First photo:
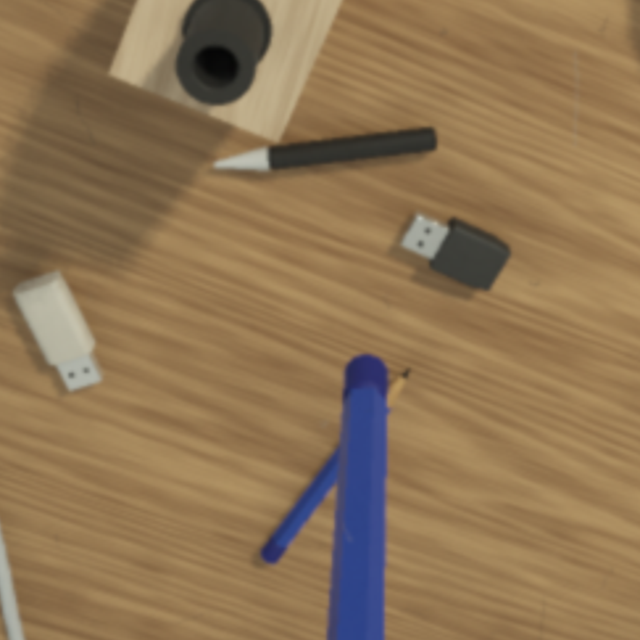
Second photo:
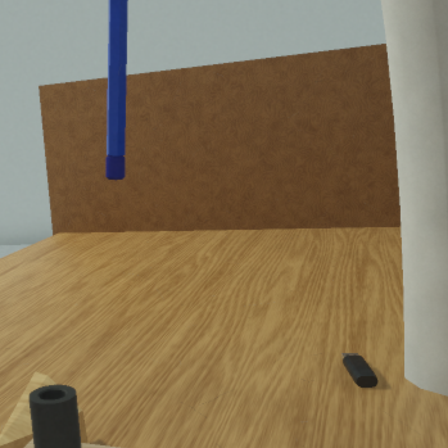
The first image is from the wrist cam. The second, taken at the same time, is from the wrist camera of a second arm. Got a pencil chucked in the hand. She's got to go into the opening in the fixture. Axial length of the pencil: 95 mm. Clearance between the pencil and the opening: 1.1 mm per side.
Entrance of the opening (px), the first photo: x=215, y=67
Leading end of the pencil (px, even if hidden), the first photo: x=366, y=368
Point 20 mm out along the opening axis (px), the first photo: x=206, y=97
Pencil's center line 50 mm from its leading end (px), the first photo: x=357, y=594
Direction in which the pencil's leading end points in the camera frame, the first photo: [0.00, -0.46, 0.89]
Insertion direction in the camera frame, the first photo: [-0.05, -0.37, 0.93]
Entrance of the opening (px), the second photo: x=52, y=393
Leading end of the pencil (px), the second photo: x=115, y=179
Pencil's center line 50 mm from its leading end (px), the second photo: x=117, y=47
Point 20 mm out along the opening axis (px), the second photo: x=47, y=342
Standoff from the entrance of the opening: 74.2 mm
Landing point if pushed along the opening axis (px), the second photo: x=129, y=357
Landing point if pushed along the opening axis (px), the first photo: x=360, y=195
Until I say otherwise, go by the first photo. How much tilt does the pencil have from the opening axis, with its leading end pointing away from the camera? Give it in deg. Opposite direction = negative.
-6
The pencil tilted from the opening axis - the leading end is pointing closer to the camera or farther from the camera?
Closer
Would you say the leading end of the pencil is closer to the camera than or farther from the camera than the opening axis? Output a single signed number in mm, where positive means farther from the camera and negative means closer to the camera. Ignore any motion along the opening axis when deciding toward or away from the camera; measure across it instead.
26.7
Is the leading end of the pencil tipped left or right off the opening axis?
Right
